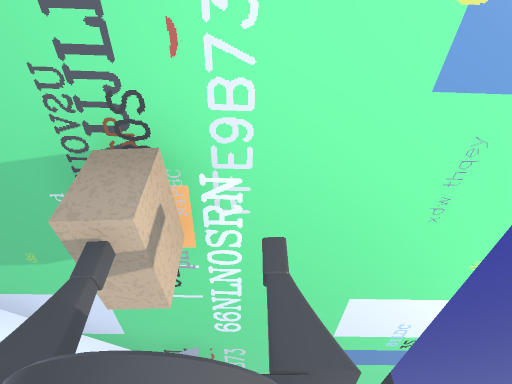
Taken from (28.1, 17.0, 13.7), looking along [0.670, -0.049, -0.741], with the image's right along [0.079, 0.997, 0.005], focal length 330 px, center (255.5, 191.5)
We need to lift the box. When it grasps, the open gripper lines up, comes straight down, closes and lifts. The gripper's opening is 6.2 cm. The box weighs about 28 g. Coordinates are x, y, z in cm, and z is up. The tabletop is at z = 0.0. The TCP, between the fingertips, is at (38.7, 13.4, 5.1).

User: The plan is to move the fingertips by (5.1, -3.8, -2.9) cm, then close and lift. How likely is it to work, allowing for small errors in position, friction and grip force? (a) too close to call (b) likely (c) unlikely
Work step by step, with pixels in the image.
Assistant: Open fingertips: (97, 265) and (202, 262)
Their height above the table: 2.1 cm
Way in: clear.
The fingers overlap it by 2.8 cm from their tips.
Width at the pads: 3.3 cm
Once gripped, the pads press on it head-on.
Weight: about 28 g
Center of mass: (132, 231), 3.4 cm horizontally from the middle of where it's gripped
The pads can hold that.
Answer: b

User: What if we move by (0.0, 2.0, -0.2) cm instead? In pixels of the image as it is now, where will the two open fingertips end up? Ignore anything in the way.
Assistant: (160, 241) and (308, 237)

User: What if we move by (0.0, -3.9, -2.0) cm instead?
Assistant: (44, 218) and (176, 215)

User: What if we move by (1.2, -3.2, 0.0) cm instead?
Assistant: (52, 267) and (191, 264)

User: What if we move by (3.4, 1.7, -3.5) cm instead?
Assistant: (185, 233) and (296, 231)

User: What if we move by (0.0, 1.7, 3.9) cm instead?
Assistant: (124, 341) and (315, 338)

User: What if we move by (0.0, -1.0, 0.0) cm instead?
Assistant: (90, 249) and (238, 245)
